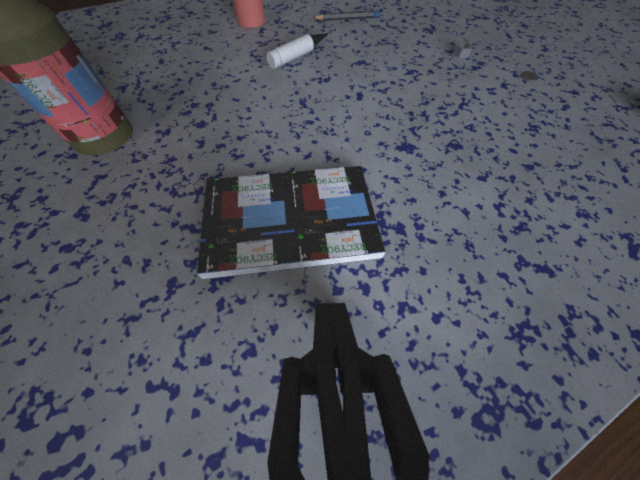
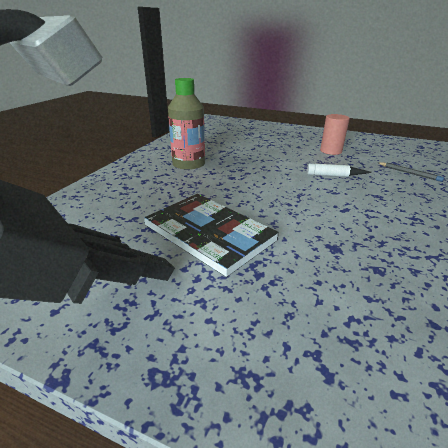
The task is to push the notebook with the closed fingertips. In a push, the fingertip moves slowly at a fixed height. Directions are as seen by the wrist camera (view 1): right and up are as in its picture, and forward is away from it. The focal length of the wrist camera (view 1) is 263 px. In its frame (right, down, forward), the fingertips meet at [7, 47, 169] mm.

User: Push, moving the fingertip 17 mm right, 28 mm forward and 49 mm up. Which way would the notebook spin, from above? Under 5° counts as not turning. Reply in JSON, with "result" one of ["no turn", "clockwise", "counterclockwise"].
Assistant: {"result": "counterclockwise"}
